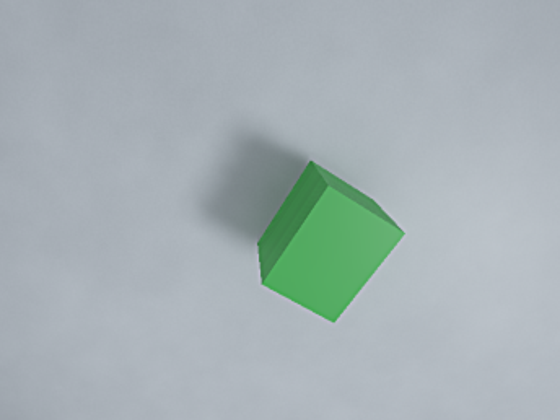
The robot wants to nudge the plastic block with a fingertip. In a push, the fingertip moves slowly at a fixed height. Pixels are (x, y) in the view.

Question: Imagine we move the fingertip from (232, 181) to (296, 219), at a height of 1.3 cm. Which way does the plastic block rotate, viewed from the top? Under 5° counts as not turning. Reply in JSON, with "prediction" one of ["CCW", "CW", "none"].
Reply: {"prediction": "none"}
